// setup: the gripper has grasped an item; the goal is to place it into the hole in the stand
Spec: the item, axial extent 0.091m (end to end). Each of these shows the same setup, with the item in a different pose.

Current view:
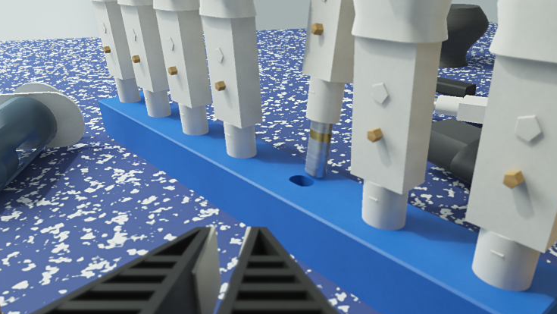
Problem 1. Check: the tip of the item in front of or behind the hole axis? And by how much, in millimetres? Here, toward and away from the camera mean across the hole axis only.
3.4 mm behind
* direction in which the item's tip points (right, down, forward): [-0.12, 0.92, 0.38]

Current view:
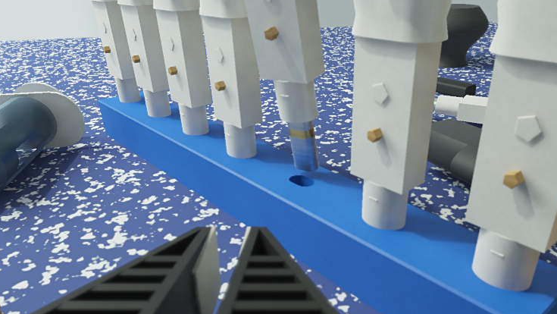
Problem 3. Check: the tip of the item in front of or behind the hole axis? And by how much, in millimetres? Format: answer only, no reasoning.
3.9 mm behind
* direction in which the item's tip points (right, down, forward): [0.14, 0.81, 0.58]

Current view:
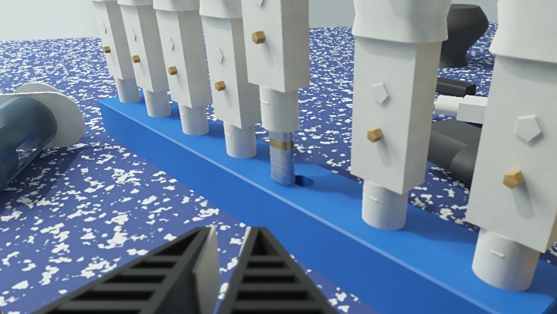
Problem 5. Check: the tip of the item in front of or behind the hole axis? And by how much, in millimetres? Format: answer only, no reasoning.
0.5 mm in front
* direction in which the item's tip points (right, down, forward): [0.02, 0.86, 0.50]

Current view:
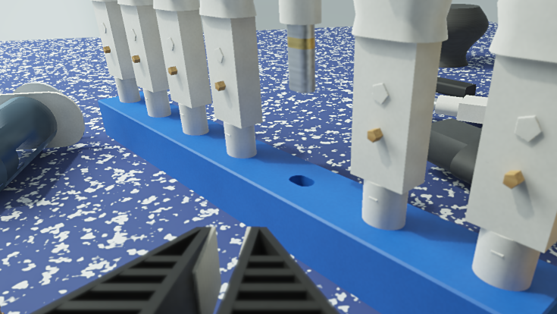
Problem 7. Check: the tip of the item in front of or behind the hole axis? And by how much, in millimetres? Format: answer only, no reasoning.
1.6 mm in front
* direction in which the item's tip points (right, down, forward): [0.02, 0.86, 0.50]

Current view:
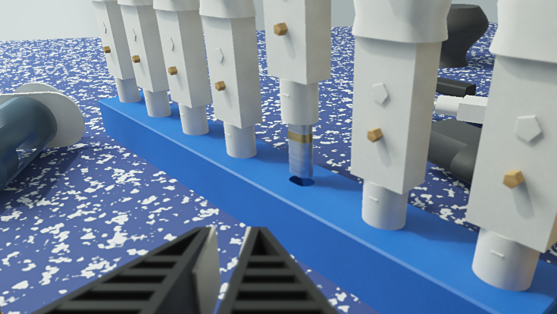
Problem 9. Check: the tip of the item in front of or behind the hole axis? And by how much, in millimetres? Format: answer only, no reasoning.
0.0 mm
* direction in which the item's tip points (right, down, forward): [0.02, 0.86, 0.50]

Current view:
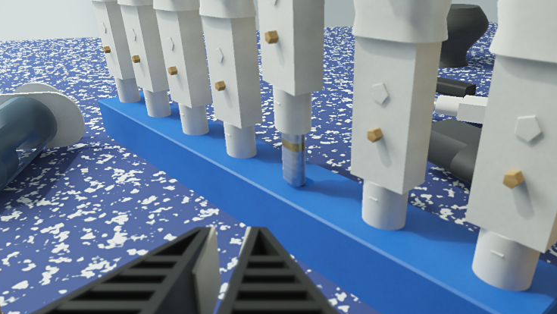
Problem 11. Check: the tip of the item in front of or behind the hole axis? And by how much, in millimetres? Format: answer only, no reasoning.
2.5 mm in front
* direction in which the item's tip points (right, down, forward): [0.00, 0.83, 0.56]

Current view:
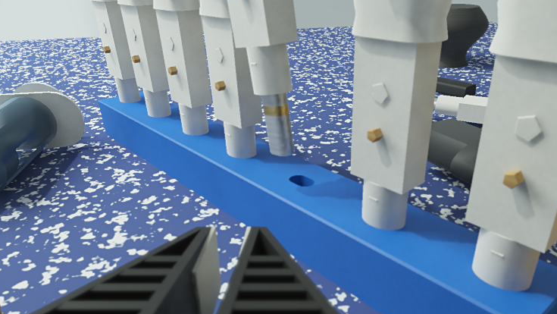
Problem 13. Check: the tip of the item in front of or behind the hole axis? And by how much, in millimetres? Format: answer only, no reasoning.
5.4 mm in front
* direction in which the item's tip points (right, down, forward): [0.12, 0.91, 0.40]

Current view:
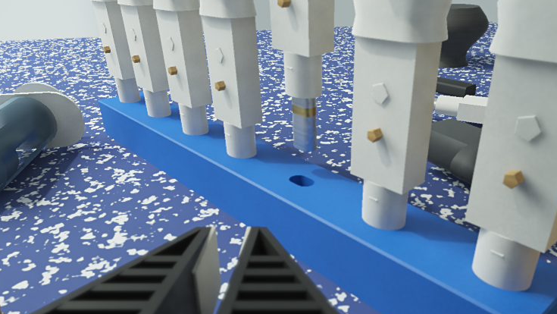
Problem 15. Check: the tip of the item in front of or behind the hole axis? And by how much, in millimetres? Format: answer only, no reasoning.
5.3 mm behind
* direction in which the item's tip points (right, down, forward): [0.02, 0.85, 0.53]
